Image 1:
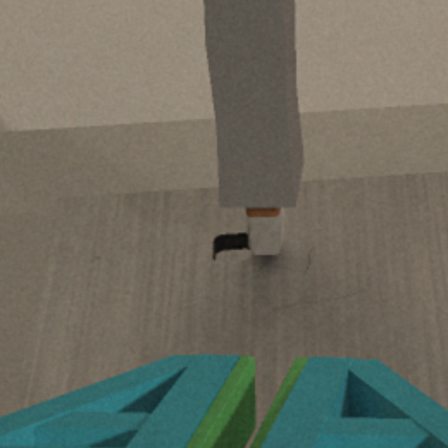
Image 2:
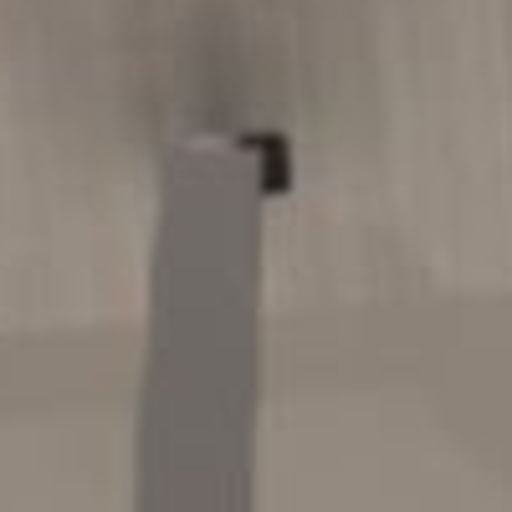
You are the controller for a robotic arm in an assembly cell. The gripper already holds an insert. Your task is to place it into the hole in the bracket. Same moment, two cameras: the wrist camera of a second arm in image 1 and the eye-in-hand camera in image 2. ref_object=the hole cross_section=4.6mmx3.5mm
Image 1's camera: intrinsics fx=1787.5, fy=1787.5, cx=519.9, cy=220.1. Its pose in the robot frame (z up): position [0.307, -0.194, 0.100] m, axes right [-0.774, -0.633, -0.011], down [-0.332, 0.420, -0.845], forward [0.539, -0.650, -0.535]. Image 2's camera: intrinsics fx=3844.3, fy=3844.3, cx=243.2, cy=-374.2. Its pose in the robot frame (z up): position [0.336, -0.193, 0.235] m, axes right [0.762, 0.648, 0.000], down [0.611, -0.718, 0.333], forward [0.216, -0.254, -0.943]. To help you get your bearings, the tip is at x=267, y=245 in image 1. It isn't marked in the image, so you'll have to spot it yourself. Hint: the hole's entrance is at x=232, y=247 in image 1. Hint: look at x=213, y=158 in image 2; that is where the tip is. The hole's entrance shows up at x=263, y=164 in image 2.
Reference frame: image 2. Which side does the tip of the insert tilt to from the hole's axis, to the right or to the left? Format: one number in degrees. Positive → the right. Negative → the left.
1

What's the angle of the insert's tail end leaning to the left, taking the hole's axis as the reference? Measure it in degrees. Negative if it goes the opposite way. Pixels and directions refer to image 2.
1

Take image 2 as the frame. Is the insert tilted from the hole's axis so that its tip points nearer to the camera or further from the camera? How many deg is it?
nearer, 2 degrees

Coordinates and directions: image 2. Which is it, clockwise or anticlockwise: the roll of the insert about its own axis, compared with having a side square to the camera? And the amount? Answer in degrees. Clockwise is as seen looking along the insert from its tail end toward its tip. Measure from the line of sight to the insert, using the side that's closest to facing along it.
anticlockwise, 3 degrees

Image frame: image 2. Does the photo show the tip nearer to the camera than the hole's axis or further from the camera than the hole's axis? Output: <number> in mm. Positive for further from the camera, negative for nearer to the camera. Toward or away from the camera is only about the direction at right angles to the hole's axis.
-0.7
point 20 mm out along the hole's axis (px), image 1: x=209, y=45
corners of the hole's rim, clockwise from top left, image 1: x=213, y=234, x=252, y=231, x=251, y=259, x=211, y=262
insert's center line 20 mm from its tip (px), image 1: x=252, y=38
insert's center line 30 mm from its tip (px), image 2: x=198, y=420
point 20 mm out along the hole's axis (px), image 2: x=265, y=320
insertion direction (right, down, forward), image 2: [0.00, -0.33, 0.94]
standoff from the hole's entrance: 0.5 mm
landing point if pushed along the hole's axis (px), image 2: x=213, y=155
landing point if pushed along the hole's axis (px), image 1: x=267, y=250
